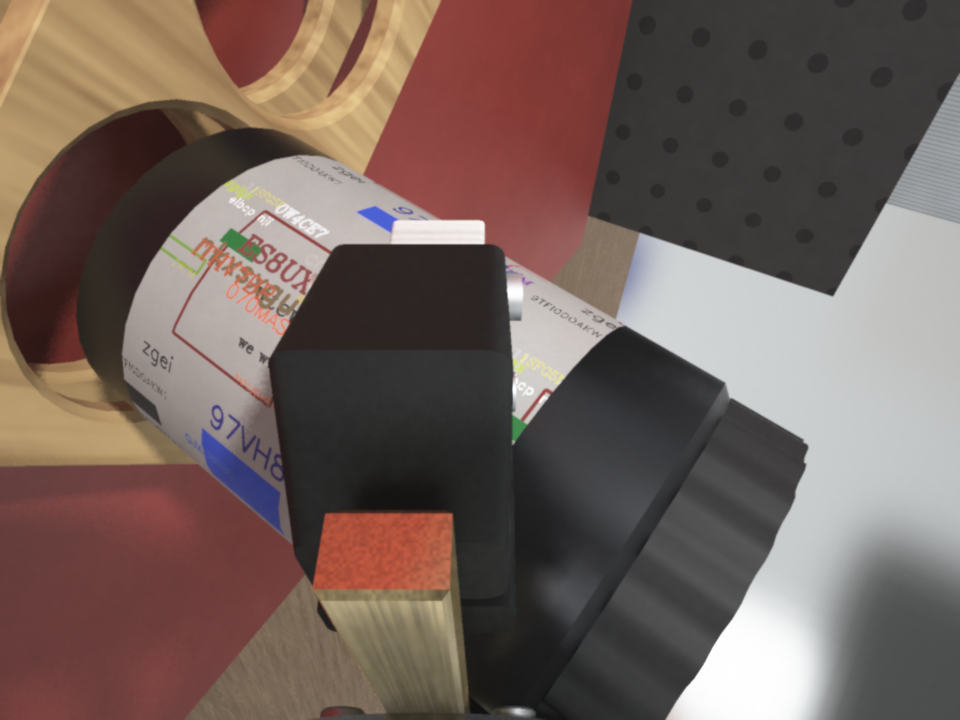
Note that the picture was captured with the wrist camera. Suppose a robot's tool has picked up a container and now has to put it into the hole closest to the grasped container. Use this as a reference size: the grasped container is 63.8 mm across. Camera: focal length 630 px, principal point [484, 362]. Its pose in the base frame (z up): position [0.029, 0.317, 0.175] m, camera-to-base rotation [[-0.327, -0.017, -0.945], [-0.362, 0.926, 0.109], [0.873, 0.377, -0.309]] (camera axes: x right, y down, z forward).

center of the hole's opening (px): [178, 272]
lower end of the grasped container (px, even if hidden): [225, 272]
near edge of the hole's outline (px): [33, 210]
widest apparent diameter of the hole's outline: 320 px
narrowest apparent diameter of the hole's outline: 255 px
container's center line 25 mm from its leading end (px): [309, 331]
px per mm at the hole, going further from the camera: 3.7

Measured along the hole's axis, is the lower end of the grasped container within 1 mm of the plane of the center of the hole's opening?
no
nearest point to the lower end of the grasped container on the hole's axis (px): [212, 288]
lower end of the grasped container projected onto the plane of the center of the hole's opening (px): [191, 257]

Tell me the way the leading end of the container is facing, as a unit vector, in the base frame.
[-0.02, -0.15, -0.99]

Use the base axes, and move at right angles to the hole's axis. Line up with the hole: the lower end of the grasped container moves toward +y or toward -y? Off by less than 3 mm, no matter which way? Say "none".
+y

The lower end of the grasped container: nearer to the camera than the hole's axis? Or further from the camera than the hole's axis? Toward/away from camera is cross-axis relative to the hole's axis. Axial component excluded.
further

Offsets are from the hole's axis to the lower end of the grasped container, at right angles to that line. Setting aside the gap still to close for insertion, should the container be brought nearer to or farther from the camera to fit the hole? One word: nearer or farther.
nearer

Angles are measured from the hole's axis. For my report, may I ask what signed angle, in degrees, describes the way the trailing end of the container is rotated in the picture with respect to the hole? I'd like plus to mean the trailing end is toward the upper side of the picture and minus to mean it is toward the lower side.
-9°

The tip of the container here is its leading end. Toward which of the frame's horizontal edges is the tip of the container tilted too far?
Toward the top edge

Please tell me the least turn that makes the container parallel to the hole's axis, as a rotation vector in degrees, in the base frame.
[9, -1, 0]
